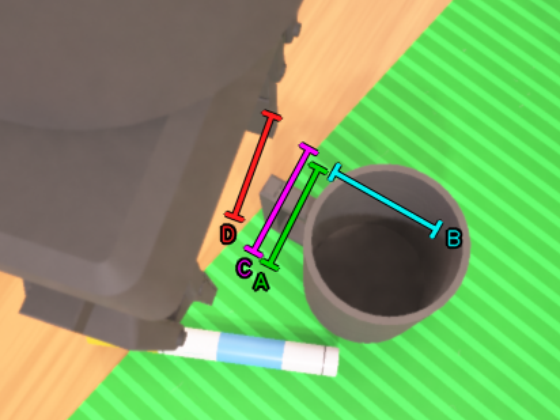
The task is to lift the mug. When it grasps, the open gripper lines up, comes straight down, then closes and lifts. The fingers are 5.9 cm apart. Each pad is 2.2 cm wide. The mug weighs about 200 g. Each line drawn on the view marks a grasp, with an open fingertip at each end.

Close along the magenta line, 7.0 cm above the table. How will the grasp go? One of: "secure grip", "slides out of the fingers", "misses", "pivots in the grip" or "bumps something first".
secure grip
